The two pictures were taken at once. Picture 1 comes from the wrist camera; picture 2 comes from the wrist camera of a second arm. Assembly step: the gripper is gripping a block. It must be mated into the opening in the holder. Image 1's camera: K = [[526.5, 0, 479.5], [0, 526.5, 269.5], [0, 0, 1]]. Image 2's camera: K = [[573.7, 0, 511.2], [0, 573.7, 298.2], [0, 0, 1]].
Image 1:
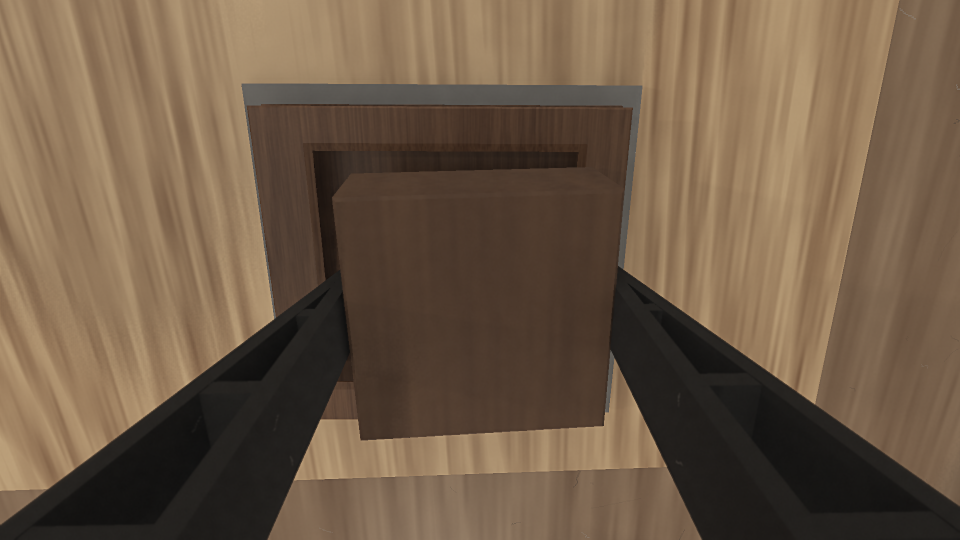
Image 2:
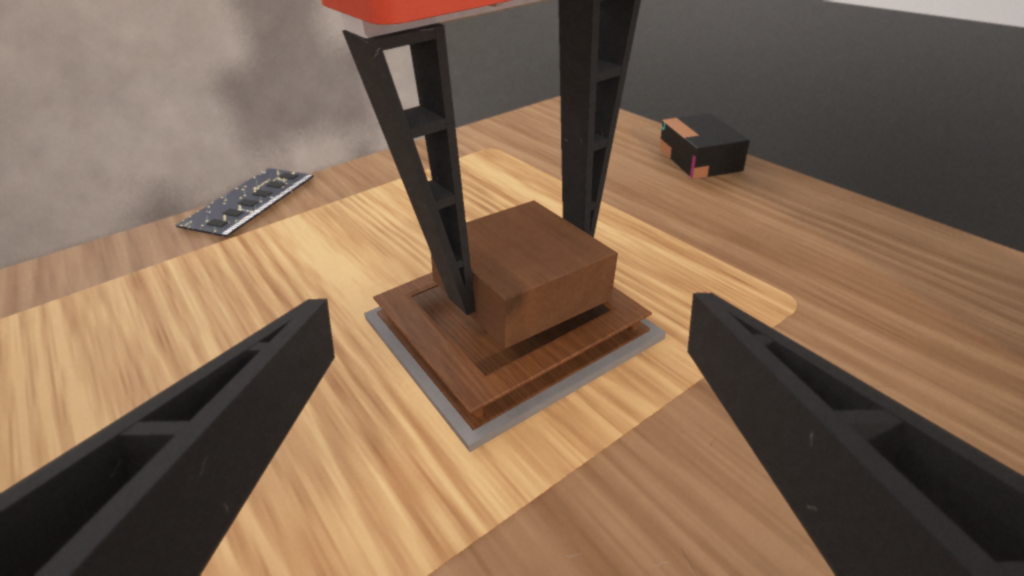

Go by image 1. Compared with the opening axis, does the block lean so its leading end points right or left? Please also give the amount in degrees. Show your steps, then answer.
Leading end at [475, 280]
20 mm back along its center line: [480, 313]
If it were straight, that would be at [474, 311]
The difference has a component of 6.0 px right
At about 4.3 px/mm, that's 6.0 / 4.3 = 1.4 mm
Its tail end leans asin(1.4 / 20) = 4° that way, so its leading end points left
Final answer: 4° left
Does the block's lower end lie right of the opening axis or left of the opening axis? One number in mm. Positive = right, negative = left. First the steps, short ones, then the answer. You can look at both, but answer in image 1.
Leading end at [475, 280], opening at [447, 276]
Gap along the axis ≈ 2.9 mm
Pushed straight in, it lands at [475, 276]
Its miss has a component of 27.3 px right
Scale that way ≈ 3.66 px/mm
Offset = 27.3 / 3.66 = 7.5 mm
Final answer: 7.5
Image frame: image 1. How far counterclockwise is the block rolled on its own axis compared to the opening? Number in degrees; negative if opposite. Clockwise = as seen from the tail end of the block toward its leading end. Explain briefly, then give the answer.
Across its leading end, its midline runs from [365, 285] to [581, 276]
Matched to the opening, that would run from [365, 283] to [581, 278]
So it's rolled about 1° counterclockwise
Final answer: 1
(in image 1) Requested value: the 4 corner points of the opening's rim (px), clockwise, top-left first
[311, 151], [578, 152], [563, 383], [335, 383]
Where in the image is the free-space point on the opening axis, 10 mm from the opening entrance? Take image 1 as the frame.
[445, 290]
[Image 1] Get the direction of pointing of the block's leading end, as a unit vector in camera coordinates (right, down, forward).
[-0.07, -0.36, 0.93]
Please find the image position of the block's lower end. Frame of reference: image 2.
[520, 290]
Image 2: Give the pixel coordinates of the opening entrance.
[507, 301]
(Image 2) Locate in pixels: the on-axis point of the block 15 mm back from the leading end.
[521, 263]
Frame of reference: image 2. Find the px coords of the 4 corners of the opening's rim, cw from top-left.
[410, 295], [524, 246], [611, 308], [485, 374]
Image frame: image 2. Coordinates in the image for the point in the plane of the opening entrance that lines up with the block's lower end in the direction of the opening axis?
[520, 295]
